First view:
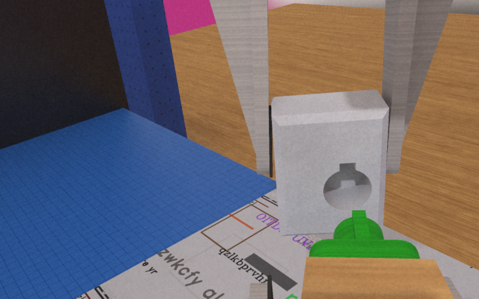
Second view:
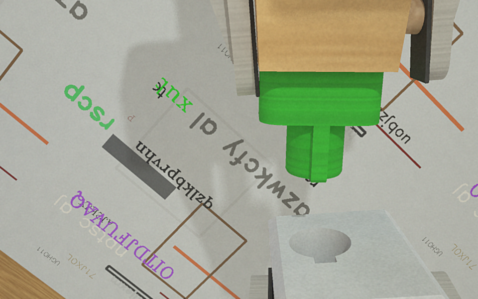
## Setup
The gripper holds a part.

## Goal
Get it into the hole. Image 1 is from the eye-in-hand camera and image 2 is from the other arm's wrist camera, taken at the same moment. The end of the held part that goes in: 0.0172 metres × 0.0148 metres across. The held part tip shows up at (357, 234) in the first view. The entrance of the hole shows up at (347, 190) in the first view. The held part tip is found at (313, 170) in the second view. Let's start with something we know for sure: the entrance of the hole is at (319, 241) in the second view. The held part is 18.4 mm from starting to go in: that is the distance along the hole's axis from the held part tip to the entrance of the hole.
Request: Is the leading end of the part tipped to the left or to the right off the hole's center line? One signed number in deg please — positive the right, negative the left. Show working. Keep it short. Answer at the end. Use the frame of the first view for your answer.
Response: Leading end at (357, 234)
20 mm back along its center line: (364, 281)
If it were straight, that would be at (371, 280)
The difference has a component of 6.8 px to the left
At about 3.77 px/mm, that's 6.8 / 3.77 = 1.8 mm
Its back end leans asin(1.8 / 20) = 5° that way, so its leading end points to the right
Answer: 5

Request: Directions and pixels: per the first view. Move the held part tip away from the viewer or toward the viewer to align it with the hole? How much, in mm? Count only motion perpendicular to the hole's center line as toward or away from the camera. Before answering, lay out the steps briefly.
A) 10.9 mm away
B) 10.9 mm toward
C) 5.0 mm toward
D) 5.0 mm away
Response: The first view: leading end at (357, 234), hole at (347, 190)
The second view: leading end at (313, 170), hole at (319, 241)
Let g be the gap along the axis, d the offset away from the first view's camera, and s the offset to the right in the first view
s ≈ -0.9 mm
In the first view it looks 14.1 mm out along the axis: 0.54 g + 0.84 d = 14.1
In the second view it looks 18.5 mm out along the axis: 0.88 g + 0.45 d - 0.18 s = 18.5
Solving: g = 18.3 mm, d = 5.0 mm
Answer: C
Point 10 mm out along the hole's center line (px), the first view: (352, 206)
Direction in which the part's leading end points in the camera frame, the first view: [0.14, -0.47, 0.87]
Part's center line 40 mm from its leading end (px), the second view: (321, 12)
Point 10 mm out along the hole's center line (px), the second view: (318, 207)
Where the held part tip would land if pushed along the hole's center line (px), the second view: (315, 233)
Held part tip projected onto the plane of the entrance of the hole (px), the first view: (348, 202)

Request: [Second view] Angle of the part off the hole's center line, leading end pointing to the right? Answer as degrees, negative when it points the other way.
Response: -5

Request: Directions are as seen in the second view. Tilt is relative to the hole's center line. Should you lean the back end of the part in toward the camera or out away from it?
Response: toward
